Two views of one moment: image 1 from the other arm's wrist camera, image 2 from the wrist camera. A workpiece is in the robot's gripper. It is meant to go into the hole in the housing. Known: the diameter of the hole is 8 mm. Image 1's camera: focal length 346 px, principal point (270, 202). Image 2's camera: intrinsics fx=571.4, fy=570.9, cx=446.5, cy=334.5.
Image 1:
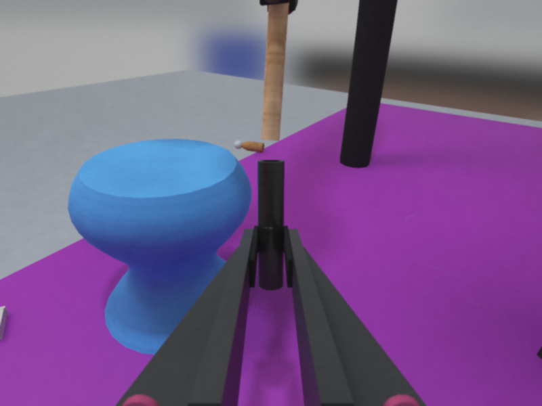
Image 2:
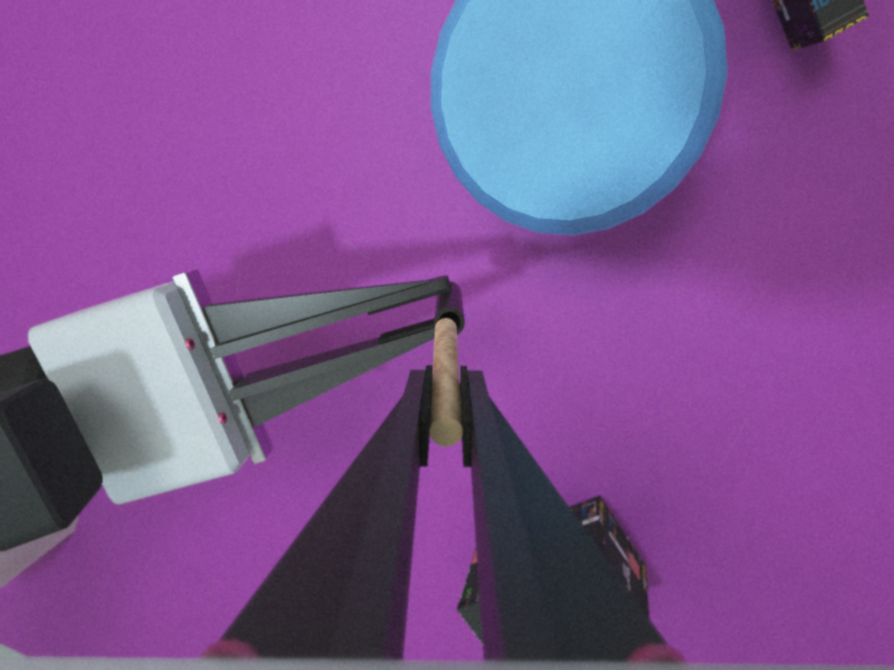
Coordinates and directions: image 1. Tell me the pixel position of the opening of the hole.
(270, 160)
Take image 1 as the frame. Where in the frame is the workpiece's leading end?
(270, 139)
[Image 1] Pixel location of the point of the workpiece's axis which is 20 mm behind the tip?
(273, 87)
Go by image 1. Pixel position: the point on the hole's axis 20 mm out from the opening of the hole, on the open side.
(270, 110)
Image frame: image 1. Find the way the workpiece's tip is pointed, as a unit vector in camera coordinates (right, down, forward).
[-0.06, 0.97, 0.23]
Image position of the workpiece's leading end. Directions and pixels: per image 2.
(445, 328)
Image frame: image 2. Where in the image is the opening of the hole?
(449, 322)
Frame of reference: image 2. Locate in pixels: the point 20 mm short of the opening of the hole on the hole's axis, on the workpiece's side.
(449, 336)
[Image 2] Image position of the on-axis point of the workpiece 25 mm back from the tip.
(445, 354)
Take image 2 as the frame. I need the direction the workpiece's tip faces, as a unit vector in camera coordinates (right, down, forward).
[0.00, -0.32, 0.95]
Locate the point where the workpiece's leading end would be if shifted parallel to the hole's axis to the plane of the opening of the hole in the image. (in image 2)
(445, 322)
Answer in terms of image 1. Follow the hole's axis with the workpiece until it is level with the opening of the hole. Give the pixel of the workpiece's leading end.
(270, 161)
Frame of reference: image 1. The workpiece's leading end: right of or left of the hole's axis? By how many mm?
0.3 mm left
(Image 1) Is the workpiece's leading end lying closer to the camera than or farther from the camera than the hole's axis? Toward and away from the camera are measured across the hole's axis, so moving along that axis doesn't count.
Closer
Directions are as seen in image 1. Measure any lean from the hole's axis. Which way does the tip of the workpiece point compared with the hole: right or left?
Left
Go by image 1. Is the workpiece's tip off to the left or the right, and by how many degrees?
The left, 4°
